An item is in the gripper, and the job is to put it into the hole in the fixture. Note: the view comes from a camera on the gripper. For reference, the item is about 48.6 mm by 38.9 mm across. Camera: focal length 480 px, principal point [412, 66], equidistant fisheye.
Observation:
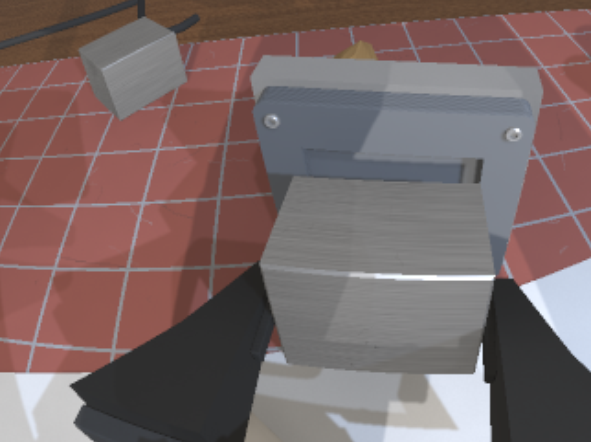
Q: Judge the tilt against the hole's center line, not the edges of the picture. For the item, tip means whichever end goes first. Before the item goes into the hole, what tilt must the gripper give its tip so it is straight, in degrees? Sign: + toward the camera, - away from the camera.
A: +10°
